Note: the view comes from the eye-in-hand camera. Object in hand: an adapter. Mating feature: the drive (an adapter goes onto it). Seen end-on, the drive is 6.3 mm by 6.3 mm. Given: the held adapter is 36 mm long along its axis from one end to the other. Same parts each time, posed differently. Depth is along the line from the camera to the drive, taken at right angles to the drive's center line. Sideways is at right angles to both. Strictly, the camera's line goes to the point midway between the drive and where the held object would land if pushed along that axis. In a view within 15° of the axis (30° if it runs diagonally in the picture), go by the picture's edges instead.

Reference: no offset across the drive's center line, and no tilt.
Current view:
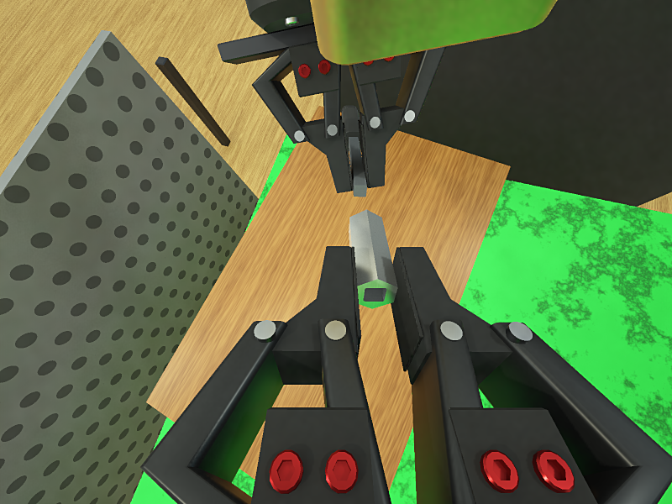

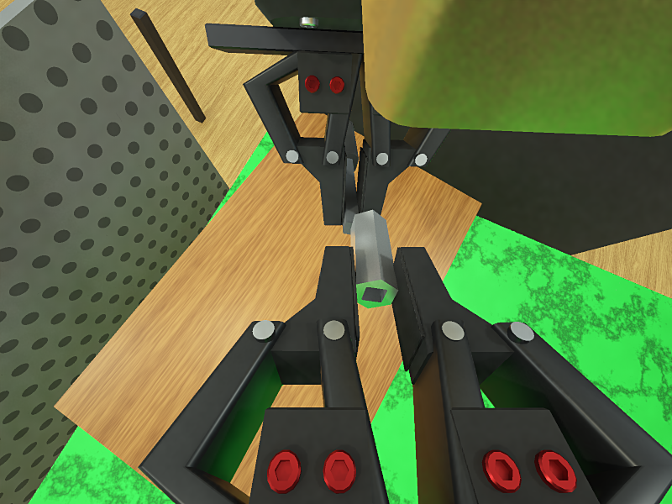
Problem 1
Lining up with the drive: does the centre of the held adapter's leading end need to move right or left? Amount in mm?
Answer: Left, 7.2 mm
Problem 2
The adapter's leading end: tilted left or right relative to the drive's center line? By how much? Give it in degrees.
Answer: Right, 2°
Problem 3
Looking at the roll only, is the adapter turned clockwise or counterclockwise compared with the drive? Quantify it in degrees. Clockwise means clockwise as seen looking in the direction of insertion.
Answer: Counterclockwise, 3°
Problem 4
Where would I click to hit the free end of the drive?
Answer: (351, 229)
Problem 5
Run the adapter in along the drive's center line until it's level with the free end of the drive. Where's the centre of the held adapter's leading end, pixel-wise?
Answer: (367, 221)

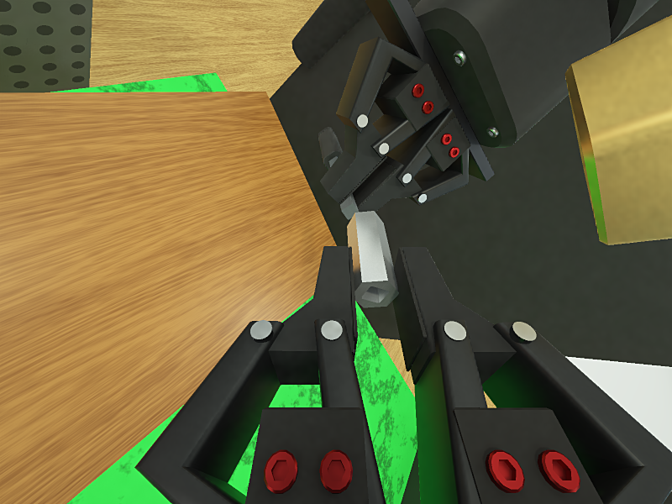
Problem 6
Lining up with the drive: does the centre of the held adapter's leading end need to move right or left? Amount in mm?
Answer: Left, 4.3 mm
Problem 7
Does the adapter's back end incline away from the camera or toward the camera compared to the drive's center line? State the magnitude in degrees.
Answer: Away, 3°
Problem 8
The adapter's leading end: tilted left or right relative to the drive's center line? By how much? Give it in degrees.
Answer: Right, 7°
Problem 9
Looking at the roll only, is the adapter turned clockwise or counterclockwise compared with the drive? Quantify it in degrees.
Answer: Counterclockwise, 34°
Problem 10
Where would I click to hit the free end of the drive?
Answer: (350, 211)
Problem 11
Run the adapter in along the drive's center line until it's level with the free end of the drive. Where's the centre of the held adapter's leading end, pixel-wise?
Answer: (359, 207)

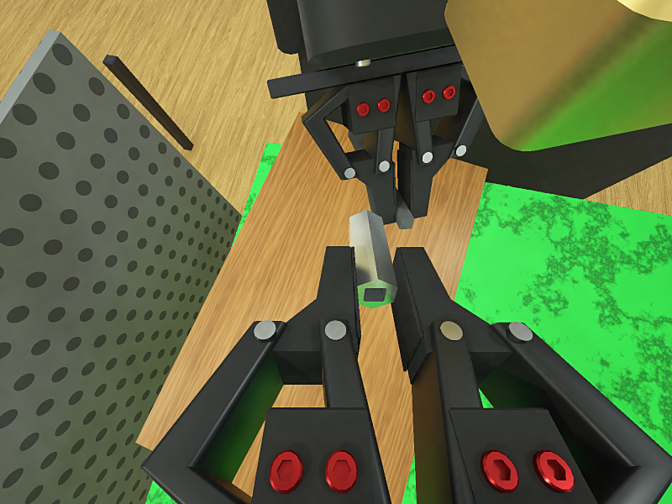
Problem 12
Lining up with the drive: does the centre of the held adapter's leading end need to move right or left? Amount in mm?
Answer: Right, 16.8 mm
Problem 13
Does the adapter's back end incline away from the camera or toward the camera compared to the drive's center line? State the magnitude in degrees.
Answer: Toward, 4°
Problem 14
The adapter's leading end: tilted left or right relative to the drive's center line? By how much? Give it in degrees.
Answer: Right, 6°
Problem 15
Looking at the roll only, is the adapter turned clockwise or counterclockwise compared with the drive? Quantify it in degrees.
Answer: Counterclockwise, 1°
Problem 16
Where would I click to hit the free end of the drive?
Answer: (406, 223)
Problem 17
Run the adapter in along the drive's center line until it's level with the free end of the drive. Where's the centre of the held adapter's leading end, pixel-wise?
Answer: (359, 209)

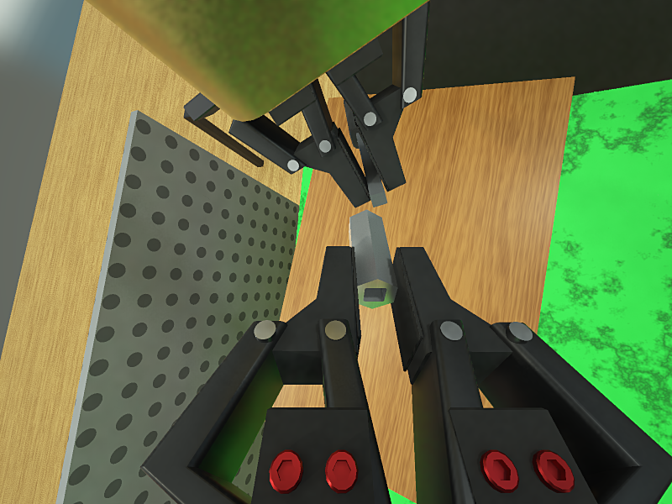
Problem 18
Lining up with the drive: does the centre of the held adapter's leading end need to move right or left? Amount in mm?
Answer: Right, 7.8 mm
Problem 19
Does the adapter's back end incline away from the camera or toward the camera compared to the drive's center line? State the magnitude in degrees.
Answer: Toward, 3°
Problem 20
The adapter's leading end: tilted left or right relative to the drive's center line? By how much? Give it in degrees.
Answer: Right, 1°
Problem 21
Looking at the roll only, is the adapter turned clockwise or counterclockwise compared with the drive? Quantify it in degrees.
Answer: Clockwise, 21°
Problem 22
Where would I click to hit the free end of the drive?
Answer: (378, 199)
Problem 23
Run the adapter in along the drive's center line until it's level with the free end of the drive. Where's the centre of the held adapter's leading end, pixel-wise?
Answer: (362, 212)

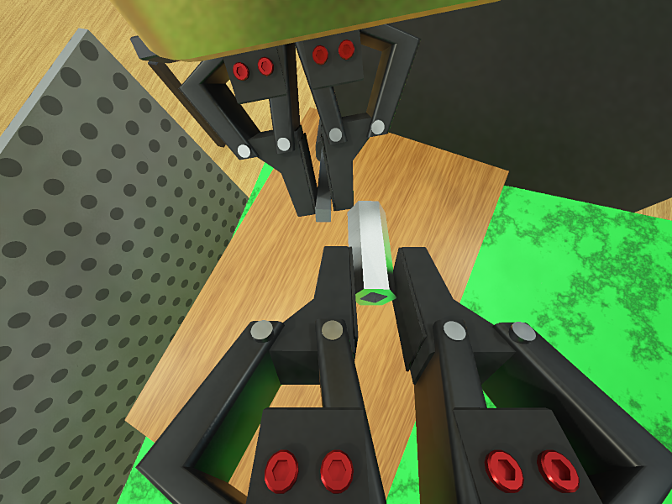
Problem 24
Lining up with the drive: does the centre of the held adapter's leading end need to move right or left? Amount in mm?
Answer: Left, 17.5 mm
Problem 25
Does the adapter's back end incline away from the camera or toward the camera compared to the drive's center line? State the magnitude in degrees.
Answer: Away, 14°
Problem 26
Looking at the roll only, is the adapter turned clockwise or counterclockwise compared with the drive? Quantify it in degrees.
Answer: Clockwise, 30°
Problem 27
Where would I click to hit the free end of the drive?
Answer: (323, 215)
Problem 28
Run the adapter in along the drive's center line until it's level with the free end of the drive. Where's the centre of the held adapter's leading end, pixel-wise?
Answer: (366, 209)

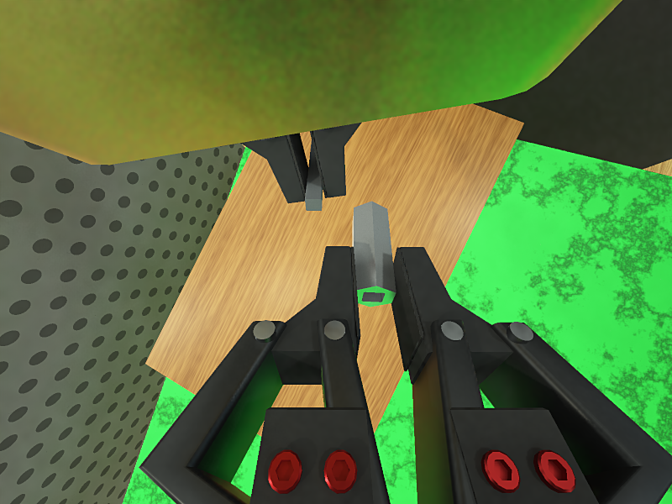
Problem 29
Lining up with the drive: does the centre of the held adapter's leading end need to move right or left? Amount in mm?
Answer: Left, 22.2 mm
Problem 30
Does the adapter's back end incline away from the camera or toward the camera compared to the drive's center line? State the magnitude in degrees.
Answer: 0°
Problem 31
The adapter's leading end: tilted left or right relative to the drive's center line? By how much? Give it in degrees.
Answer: Right, 2°
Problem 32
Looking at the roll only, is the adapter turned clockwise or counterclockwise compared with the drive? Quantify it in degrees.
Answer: 0°
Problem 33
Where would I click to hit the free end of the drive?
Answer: (313, 205)
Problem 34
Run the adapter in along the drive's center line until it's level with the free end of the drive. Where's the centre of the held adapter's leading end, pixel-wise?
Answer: (369, 212)

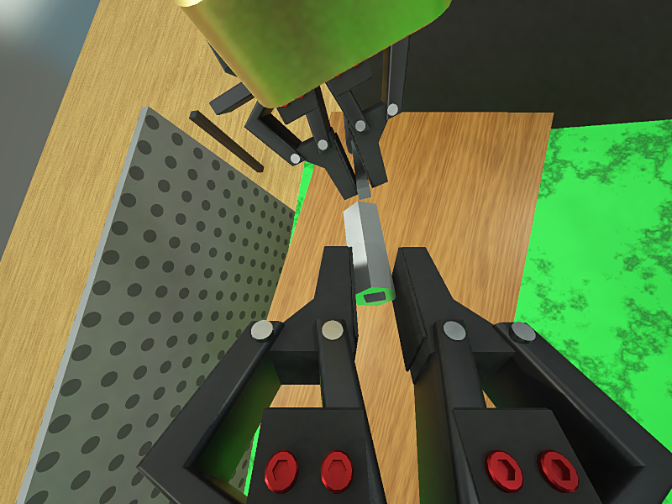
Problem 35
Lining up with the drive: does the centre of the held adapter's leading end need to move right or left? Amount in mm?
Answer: Right, 2.6 mm
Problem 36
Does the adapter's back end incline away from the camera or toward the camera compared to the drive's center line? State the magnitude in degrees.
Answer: Away, 13°
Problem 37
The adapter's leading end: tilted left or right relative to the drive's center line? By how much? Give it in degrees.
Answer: Left, 1°
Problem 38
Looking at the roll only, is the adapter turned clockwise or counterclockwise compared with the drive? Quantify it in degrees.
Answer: 0°
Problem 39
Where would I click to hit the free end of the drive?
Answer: (364, 193)
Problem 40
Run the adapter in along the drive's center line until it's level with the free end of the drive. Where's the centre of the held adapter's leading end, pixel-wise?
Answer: (356, 179)
